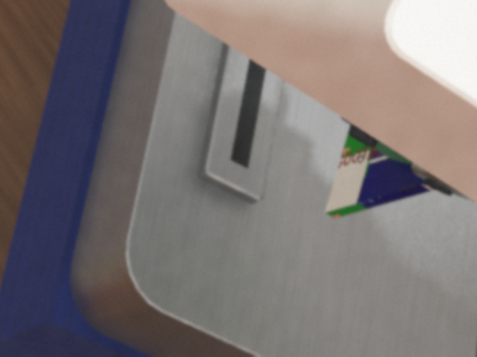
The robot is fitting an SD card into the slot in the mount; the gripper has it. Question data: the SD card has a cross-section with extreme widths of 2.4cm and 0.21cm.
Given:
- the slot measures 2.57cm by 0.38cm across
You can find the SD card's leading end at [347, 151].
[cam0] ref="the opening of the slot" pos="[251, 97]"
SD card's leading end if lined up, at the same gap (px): [314, 66]
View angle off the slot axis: 42 degrees
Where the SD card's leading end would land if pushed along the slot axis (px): [283, 179]
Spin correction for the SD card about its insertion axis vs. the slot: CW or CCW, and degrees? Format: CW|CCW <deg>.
CCW 5
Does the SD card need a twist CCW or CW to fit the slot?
It needs a 5° twist CCW.
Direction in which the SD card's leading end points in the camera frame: [-0.60, 0.32, 0.73]
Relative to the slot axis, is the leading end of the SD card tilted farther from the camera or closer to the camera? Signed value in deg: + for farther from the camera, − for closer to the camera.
+2
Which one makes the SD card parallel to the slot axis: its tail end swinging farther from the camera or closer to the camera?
Farther
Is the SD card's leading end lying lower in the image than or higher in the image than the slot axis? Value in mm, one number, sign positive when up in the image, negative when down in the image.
-14.8
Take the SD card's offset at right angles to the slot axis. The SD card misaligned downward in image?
Yes
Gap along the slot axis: 17.2 mm
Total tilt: 5 degrees
